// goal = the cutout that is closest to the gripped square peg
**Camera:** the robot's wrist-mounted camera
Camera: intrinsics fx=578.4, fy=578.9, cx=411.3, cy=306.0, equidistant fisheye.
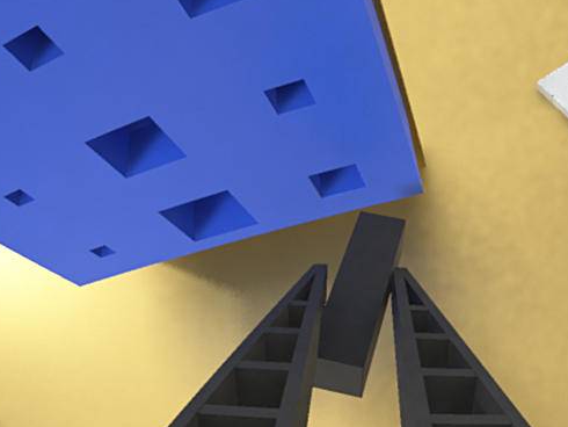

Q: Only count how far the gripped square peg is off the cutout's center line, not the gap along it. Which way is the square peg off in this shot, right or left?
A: It's off to the right.
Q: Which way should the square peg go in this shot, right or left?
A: It should go left.
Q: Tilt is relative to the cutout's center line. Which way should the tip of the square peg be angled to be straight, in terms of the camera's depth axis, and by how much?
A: Toward the camera, 23°
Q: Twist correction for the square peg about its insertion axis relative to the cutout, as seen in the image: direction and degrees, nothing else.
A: counterclockwise 15°
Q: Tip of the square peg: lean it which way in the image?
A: Left
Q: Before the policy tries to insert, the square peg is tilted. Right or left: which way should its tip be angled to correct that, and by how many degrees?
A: Left, 20 degrees
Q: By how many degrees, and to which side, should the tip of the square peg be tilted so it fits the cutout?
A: 20° to the left
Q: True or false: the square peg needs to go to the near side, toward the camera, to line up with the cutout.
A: True
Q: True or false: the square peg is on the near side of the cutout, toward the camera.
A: False
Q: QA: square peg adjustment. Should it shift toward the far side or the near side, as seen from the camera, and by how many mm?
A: Near side, 6.7 mm
